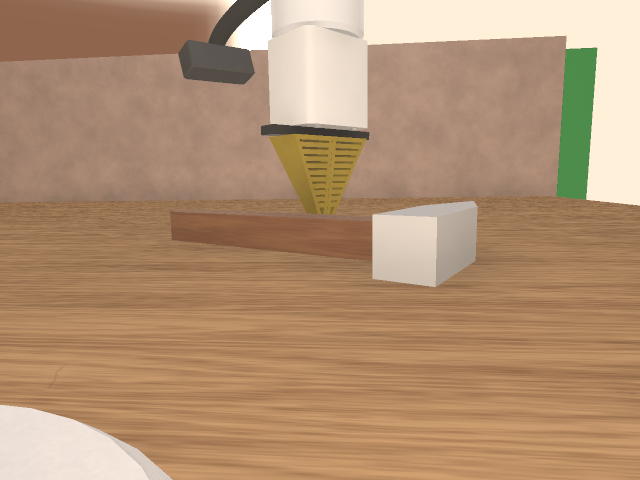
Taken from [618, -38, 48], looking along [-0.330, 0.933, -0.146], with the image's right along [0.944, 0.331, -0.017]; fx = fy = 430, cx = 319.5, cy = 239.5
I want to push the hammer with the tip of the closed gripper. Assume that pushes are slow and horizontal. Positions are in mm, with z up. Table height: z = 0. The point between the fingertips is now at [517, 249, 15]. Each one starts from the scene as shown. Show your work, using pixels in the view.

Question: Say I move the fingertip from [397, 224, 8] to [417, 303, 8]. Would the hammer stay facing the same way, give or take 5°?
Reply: Center of mass: [417, 235]
Path: [159, 233] to [237, 222]
Looking along the push, its line passes 193 mm left of the center of mass.
Pushing on the left turns it clockwise.
Answer: No.

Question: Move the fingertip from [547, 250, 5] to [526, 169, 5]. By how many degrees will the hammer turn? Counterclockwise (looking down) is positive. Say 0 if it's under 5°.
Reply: Center of mass: [417, 235]
Path: [362, 238] to [289, 258]
Looking along the push, its line passes 54 mm right of the center of mass.
Pushing on the right turns it counterclockwise.
Answer: 53

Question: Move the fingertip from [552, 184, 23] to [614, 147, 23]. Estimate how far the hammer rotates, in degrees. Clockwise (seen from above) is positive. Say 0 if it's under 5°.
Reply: Center of mass: [417, 235]
Path: [342, 223] to [460, 236]
Looking along the push, its line passes 35 mm right of the center of mass.
Pushing on the right turns it counterclockwise.
Answer: -37

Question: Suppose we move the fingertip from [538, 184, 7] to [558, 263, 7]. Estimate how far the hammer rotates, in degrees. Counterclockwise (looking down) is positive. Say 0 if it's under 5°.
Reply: Center of mass: [417, 235]
Path: [317, 250] to [381, 233]
Looking along the push, its line passes 46 mm left of the center of mass.
Pushing on the left turns it clockwise.
Answer: -55

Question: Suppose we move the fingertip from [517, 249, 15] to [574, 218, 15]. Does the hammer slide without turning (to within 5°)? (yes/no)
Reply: Center of mass: [417, 235]
Path: [321, 223] to [393, 230]
Looking along the push, its line passes 6 mm left of the center of mass.
The fingertip meets that side 76° from head-on, so it slides along it, and the force ends up right of the center of mass.
That turns it counterclockwise.
Answer: no

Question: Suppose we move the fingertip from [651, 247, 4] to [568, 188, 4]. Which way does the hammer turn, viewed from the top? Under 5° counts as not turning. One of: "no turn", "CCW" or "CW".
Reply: Center of mass: [417, 235]
Path: [527, 245] to [373, 256]
Looking along the push, its line passes 1 mm right of the center of mass.
The fingertip meets that side 33° from head-on, so it slides along it, and the force ends up right of the center of mass.
That turns it counterclockwise.
Answer: CCW

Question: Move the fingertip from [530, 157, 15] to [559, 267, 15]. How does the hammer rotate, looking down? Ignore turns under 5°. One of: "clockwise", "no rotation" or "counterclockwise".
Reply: Center of mass: [417, 235]
Path: [284, 243] to [384, 222]
Looking along the push, its line passes 47 mm left of the center of mass.
Pushing on the left turns it clockwise.
Answer: clockwise
